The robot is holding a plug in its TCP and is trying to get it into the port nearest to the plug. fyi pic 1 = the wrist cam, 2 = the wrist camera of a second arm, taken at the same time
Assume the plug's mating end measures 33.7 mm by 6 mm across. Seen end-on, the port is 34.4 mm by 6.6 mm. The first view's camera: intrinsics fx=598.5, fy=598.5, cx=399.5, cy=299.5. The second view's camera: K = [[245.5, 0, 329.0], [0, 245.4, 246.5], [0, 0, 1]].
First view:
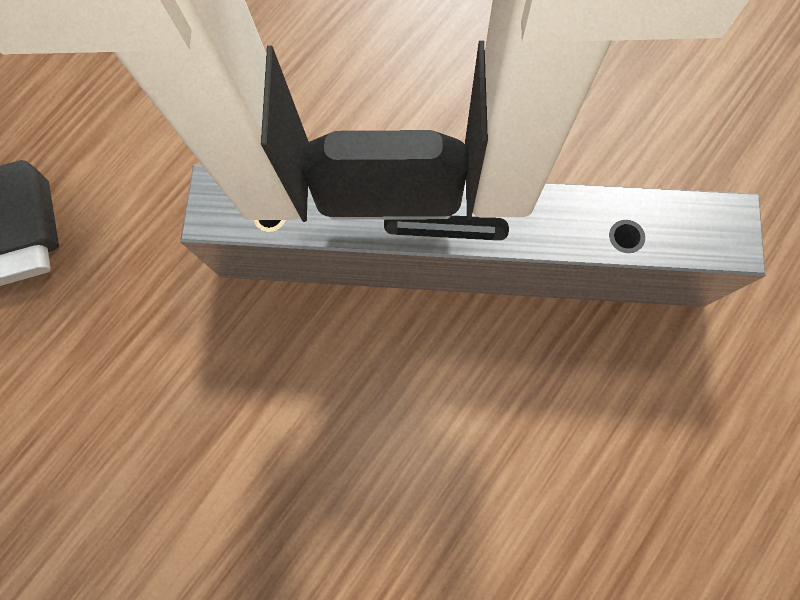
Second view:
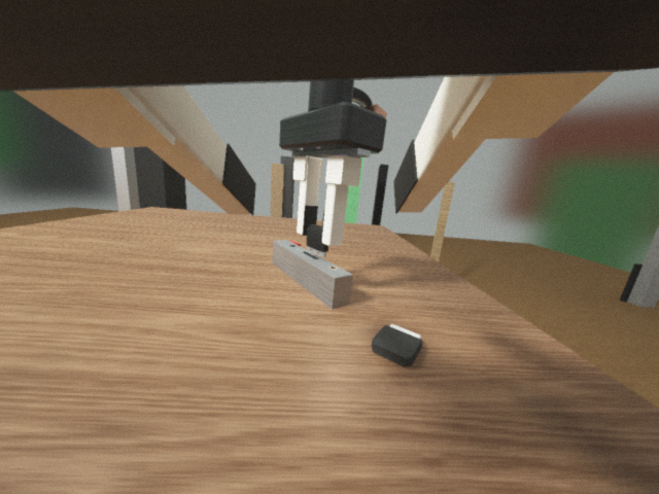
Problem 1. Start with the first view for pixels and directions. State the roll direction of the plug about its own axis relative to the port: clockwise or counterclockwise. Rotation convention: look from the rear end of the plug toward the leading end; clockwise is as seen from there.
counterclockwise

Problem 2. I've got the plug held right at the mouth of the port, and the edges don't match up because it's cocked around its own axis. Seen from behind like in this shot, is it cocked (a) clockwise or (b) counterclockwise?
b

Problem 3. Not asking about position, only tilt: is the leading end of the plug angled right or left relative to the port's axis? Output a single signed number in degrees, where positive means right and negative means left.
-1

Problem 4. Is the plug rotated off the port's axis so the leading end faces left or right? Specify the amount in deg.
left, 1 deg

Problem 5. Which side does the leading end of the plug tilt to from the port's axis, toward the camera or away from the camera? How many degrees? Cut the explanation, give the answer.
toward, 1 deg

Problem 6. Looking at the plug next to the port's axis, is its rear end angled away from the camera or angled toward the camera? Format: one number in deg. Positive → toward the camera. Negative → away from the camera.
-1

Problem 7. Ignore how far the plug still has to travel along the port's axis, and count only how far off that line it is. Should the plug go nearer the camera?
Yes

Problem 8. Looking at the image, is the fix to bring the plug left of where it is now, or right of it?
The fix is to bring it right.

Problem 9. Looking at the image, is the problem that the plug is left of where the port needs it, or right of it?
It's left of it.
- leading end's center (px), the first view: [389, 209]
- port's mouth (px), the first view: [446, 226]
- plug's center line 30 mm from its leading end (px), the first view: [384, 154]
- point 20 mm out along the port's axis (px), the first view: [449, 196]
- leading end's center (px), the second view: [316, 253]
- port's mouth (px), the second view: [310, 255]
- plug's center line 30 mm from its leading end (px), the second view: [318, 229]
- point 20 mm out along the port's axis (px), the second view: [311, 240]
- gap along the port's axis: 7 mm
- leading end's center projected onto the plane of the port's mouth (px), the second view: [316, 259]
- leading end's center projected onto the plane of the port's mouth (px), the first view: [390, 219]
